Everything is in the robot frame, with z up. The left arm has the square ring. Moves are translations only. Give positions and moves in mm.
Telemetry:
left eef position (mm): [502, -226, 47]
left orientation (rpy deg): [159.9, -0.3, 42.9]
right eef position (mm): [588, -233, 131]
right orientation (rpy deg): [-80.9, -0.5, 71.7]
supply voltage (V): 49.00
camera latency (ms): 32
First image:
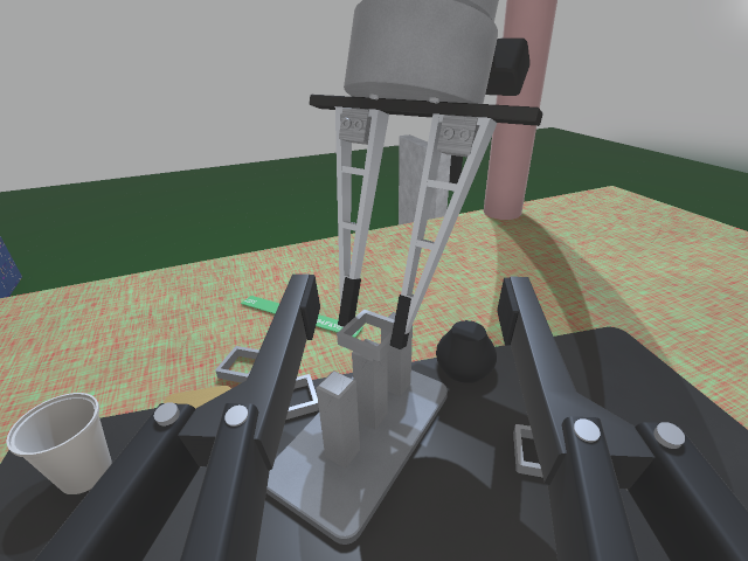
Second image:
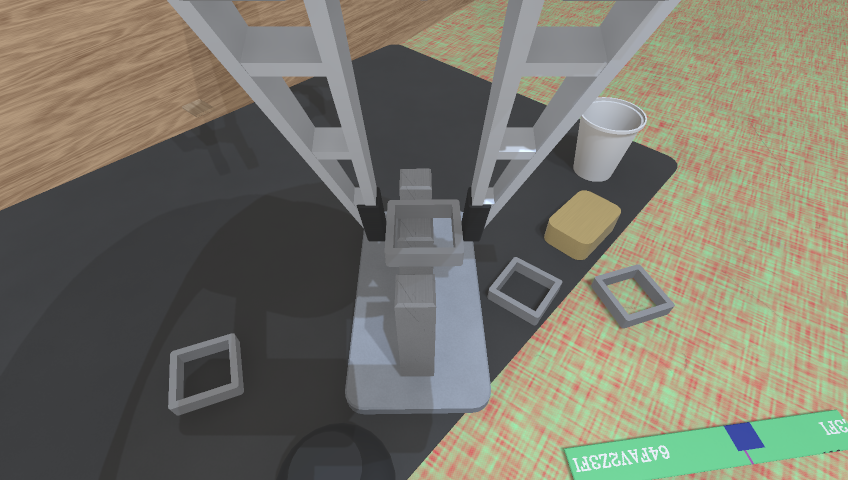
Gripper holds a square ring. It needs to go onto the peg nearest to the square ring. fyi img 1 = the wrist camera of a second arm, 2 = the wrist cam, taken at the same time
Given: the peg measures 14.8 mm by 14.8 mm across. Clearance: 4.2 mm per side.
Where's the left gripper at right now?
[502, -226, 47]
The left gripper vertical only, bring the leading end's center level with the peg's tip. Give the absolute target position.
[502, -226, 47]
